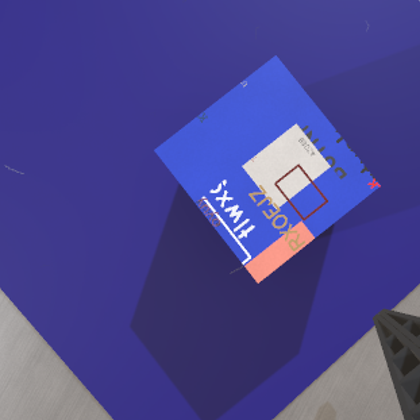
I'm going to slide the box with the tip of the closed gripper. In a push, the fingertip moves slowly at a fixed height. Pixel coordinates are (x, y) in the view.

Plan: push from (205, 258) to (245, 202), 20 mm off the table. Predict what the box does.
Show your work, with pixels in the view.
In the view, it goes mostly up.
The center of mass is at (265, 173).
The push's line passes through the center of mass.
Pushing up, through the center of mass, slides it with almost no turn.
Answer: It slides along with almost no turn.
